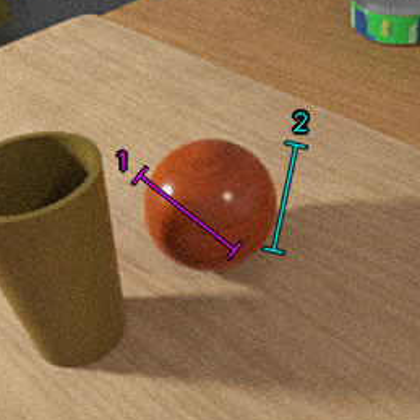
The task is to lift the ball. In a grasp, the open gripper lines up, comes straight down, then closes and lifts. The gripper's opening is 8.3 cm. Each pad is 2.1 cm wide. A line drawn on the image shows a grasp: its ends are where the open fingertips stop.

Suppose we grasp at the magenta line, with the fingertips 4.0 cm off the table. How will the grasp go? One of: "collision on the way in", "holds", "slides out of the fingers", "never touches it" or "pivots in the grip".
holds
